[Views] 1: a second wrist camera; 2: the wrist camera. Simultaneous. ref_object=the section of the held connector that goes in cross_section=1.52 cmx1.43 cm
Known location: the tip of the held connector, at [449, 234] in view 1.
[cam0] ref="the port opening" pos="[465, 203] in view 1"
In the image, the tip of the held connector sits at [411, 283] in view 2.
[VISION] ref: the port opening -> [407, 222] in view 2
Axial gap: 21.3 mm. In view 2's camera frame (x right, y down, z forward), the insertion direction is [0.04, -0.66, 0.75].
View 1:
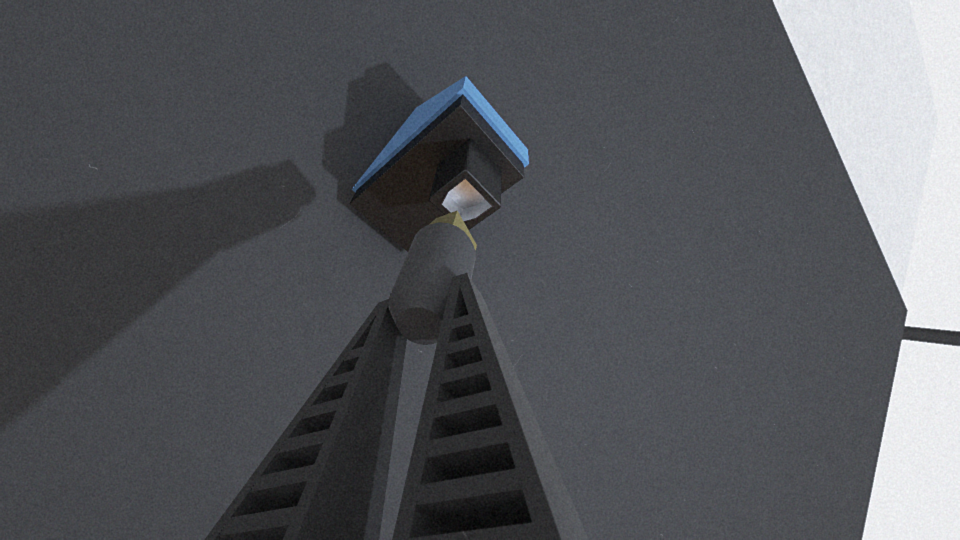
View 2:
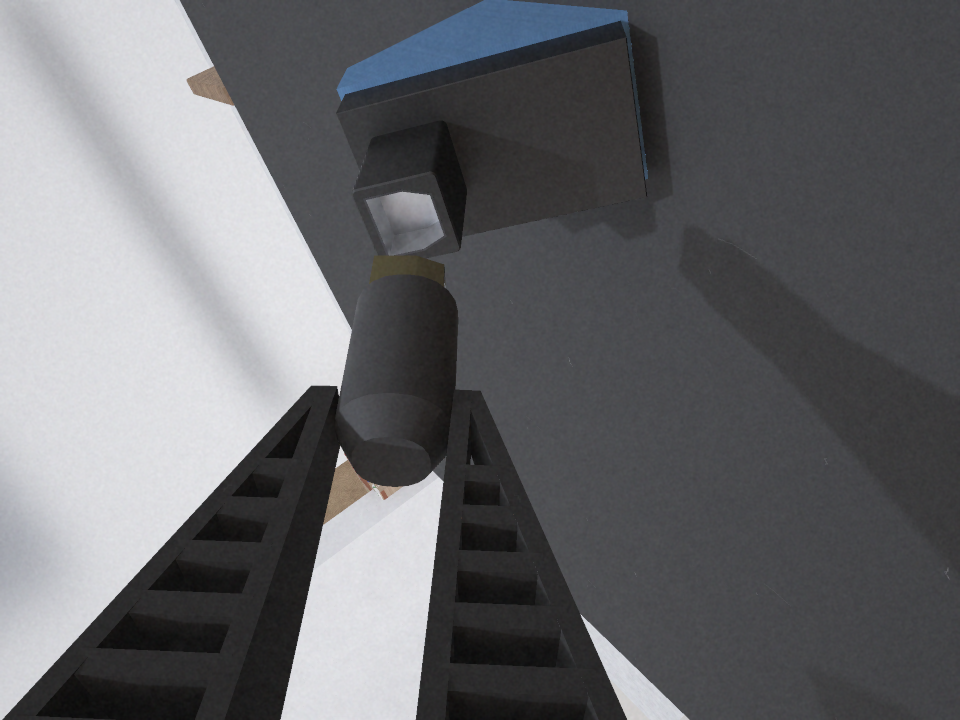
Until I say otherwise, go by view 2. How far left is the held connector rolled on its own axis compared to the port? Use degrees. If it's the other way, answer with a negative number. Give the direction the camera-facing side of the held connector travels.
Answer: -15
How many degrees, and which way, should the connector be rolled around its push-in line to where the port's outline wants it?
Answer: 15° counterclockwise.
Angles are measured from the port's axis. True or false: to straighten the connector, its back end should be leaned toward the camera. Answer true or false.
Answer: true
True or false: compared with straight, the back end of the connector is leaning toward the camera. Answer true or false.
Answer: false
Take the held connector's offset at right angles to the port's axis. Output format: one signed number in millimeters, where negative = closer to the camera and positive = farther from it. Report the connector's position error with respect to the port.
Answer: 1.3
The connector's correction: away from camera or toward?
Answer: Toward the camera.
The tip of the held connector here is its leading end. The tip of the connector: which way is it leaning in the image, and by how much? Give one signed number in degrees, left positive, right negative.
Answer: 3°
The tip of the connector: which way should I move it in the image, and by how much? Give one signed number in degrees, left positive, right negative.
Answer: -3°
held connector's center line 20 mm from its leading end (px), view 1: [439, 268]
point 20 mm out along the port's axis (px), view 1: [460, 233]
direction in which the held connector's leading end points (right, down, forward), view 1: [0.11, -0.61, 0.79]
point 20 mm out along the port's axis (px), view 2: [396, 271]
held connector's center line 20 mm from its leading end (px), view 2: [404, 350]
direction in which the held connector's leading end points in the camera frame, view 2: [0.01, -0.72, 0.69]
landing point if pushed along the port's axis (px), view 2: [422, 230]
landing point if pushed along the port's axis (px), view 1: [454, 201]
